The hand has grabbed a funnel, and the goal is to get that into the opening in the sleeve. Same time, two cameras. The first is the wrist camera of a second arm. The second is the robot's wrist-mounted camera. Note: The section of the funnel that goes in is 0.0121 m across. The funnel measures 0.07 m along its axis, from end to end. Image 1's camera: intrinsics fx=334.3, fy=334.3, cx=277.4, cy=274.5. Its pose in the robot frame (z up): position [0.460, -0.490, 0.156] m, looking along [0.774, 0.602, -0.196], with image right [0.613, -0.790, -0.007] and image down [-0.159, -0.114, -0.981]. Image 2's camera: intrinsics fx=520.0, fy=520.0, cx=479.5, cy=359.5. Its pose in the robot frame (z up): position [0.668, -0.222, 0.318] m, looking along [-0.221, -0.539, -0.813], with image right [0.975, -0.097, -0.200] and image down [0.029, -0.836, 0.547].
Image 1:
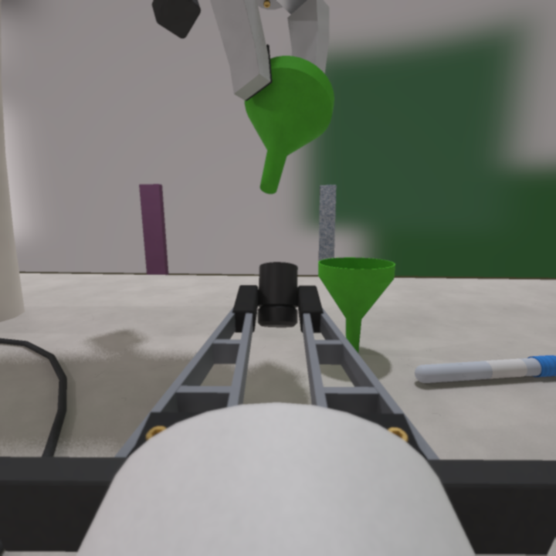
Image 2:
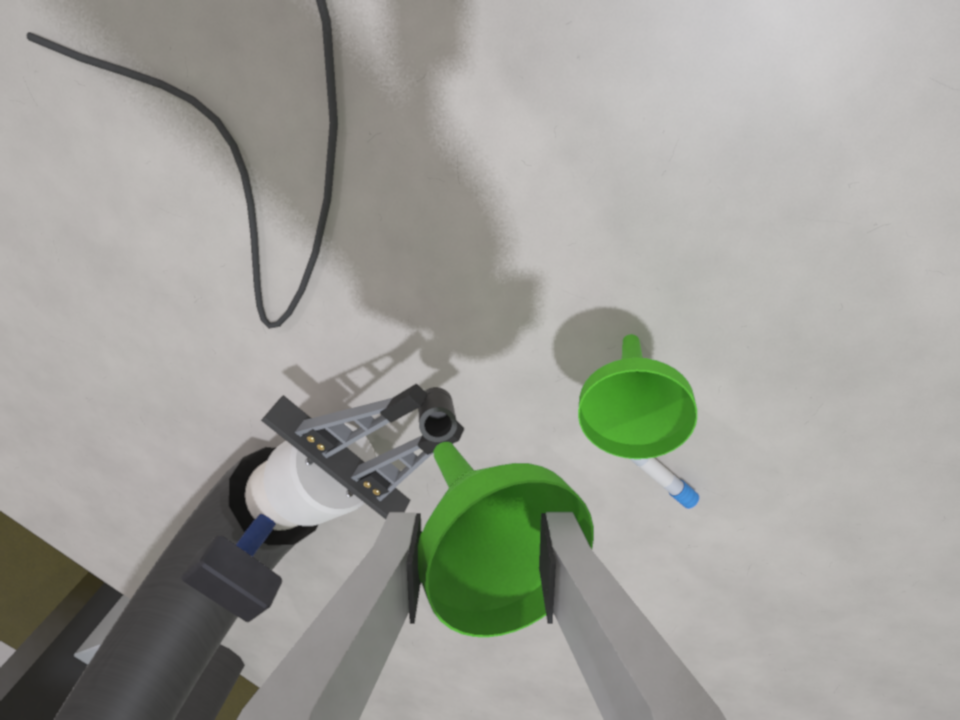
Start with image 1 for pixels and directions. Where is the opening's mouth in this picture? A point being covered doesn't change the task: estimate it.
(278, 267)
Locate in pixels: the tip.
(268, 188)
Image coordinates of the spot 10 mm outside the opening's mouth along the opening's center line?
(278, 247)
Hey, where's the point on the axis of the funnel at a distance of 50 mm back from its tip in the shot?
(284, 122)
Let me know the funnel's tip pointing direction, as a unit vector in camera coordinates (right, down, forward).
[-0.19, 0.91, -0.38]
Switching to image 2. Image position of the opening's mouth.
(438, 424)
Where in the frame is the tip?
(444, 452)
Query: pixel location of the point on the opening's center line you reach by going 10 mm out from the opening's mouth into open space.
(439, 433)
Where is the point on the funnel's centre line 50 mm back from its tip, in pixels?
(489, 522)
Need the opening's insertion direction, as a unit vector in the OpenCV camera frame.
[-0.13, -0.31, 0.94]
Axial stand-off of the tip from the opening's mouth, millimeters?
46.0 mm
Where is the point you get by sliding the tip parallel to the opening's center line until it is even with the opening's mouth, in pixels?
(438, 408)
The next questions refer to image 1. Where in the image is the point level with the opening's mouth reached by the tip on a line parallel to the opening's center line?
(266, 269)
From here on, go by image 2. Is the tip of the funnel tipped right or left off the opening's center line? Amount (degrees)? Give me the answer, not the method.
left, 13°
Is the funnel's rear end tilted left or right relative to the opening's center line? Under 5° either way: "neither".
right
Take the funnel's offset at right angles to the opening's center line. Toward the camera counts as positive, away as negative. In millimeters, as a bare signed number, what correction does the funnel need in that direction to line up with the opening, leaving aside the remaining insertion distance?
-9.1
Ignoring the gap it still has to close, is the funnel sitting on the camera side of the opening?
Yes
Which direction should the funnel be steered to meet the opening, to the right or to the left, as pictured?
It should be steered to the left.
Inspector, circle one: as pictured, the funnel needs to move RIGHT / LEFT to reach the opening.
Left
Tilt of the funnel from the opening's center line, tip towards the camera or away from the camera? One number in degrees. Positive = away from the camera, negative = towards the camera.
-2
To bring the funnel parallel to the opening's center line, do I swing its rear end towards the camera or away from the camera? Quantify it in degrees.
towards, 2°
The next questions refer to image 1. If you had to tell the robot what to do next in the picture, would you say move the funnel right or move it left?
I'd say move it right.
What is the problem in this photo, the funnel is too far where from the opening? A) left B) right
A
